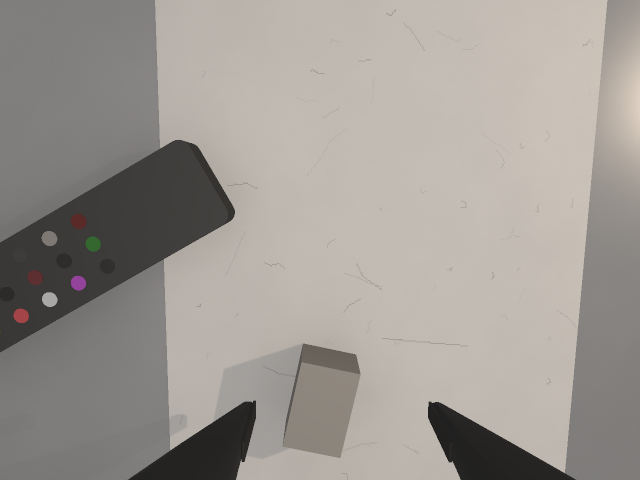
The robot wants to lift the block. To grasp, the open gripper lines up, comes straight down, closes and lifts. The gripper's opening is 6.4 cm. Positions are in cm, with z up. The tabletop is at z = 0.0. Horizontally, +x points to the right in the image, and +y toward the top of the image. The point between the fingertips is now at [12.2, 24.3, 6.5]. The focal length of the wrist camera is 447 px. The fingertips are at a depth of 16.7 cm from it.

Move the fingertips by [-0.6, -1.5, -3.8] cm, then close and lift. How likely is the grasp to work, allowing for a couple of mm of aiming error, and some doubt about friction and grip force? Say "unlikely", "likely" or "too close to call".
unlikely

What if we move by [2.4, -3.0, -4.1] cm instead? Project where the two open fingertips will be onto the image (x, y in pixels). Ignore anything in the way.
[319, 424] and [454, 424]

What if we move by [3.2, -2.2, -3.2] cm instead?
[336, 417] and [478, 418]

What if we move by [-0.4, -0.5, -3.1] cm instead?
[256, 384] and [401, 385]
